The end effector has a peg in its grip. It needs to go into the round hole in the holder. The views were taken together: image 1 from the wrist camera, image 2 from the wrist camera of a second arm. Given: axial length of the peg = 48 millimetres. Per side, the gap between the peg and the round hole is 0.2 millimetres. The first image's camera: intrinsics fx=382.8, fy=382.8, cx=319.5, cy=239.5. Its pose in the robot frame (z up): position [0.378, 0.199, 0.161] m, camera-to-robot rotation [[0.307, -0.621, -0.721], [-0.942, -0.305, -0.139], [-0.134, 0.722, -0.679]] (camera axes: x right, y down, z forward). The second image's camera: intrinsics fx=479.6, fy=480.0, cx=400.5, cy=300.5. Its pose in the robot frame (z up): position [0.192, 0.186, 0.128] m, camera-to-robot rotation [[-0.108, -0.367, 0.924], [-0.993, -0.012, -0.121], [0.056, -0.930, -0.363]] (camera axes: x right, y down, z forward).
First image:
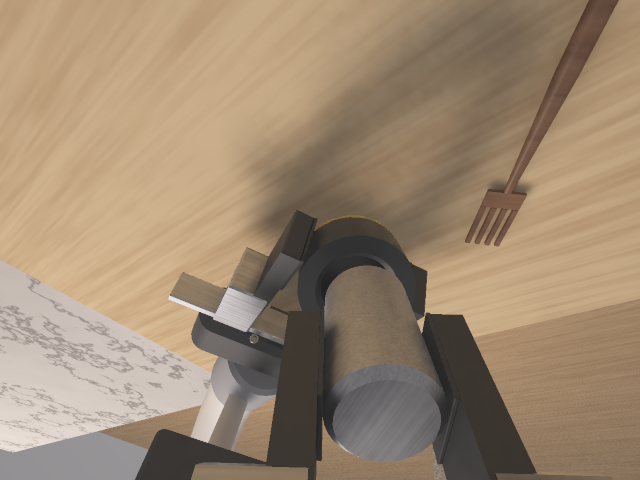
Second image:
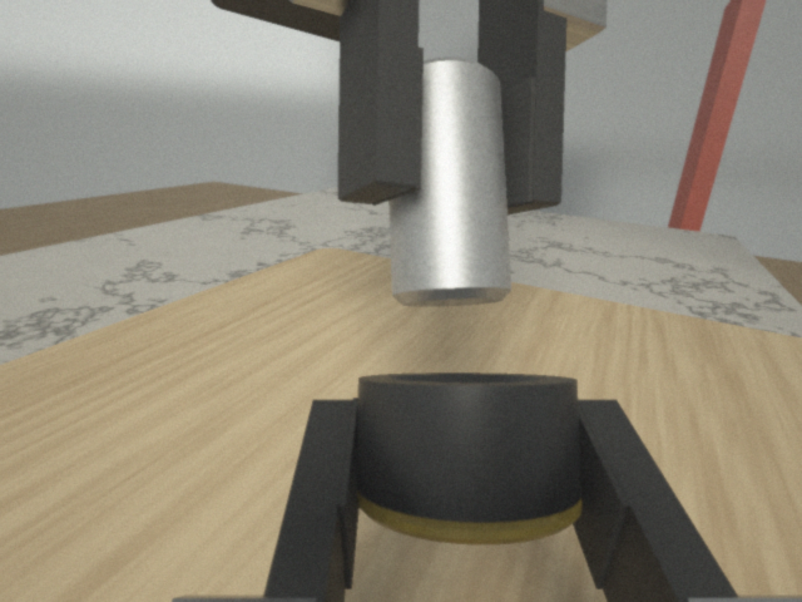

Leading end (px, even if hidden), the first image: (364, 299)
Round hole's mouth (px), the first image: (356, 290)
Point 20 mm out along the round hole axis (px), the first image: (363, 322)
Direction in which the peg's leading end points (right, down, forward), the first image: [0.02, -0.36, 0.93]
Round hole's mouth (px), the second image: (464, 377)
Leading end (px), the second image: (451, 303)
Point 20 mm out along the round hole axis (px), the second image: (463, 277)
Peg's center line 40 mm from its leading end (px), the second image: (443, 120)
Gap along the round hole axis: 15.3 mm
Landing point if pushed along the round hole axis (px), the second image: (452, 376)
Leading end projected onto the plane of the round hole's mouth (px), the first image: (359, 277)

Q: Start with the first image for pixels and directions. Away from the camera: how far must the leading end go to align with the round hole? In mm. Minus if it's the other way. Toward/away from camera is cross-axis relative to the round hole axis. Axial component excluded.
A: 5.1

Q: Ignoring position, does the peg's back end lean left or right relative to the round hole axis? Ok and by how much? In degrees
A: Left, 2°

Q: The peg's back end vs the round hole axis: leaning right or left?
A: Left
